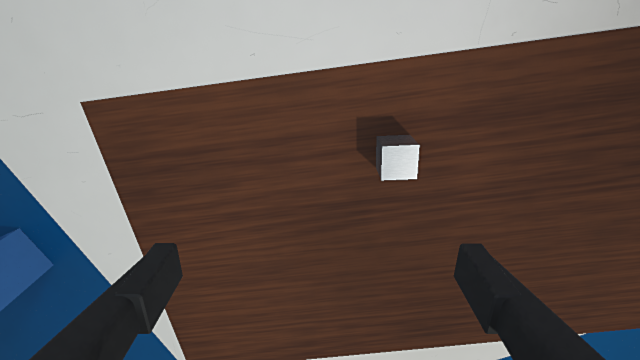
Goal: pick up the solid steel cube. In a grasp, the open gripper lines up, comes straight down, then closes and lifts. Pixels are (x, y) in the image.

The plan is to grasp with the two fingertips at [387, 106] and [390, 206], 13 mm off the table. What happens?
It's held firmly, and lifts cleanly.
